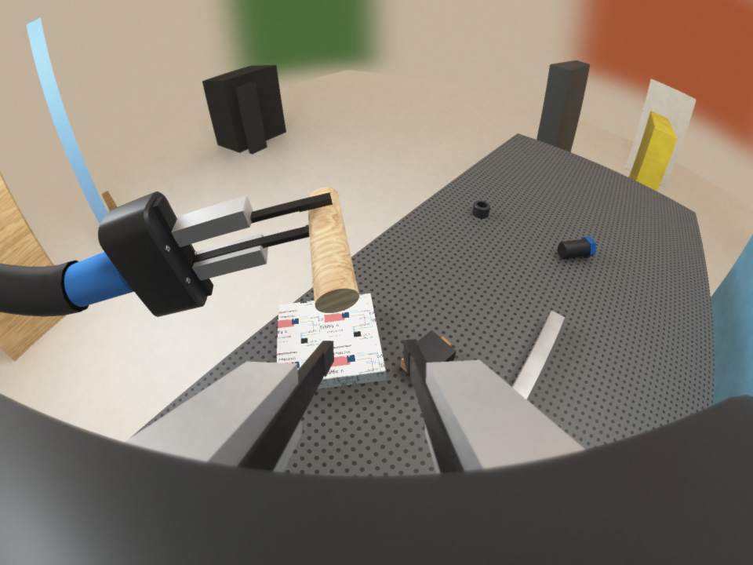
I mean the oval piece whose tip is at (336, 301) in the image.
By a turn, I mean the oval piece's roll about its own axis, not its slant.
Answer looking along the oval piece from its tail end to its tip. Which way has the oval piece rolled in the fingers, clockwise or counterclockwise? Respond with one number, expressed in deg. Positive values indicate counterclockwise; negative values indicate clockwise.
-10
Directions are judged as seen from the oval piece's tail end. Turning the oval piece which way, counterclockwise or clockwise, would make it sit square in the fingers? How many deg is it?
10 degrees counterclockwise
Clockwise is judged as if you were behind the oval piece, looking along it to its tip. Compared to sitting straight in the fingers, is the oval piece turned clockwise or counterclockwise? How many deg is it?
10 degrees clockwise
